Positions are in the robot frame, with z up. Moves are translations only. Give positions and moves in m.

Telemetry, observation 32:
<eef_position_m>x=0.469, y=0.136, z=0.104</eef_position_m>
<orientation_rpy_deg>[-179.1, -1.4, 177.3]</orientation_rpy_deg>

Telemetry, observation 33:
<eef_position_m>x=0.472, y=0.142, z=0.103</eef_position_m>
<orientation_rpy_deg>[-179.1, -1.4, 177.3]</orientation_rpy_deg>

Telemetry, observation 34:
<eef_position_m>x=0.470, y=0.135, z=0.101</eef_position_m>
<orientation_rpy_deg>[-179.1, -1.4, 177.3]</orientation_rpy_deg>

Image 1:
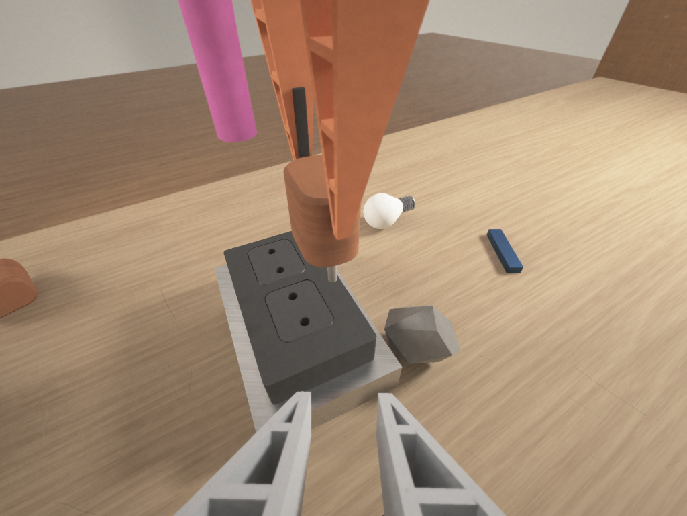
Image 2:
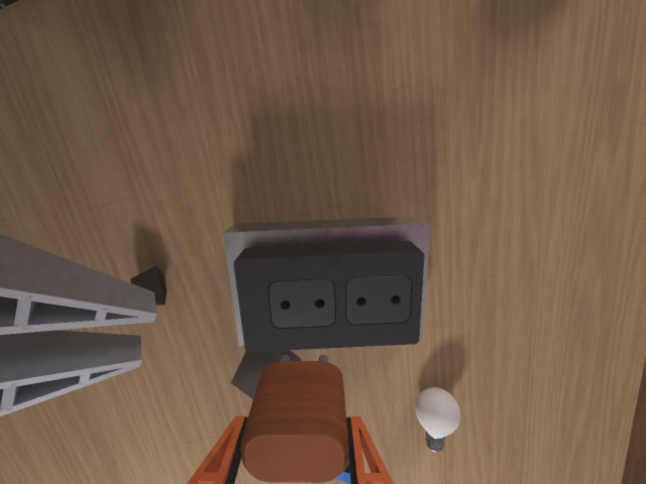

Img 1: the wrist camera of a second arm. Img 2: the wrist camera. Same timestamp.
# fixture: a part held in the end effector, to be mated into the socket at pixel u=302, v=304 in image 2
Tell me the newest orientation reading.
[-179.1, -1.4, 177.3]

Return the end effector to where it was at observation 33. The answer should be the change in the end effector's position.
x=0.002, y=0.007, z=0.002
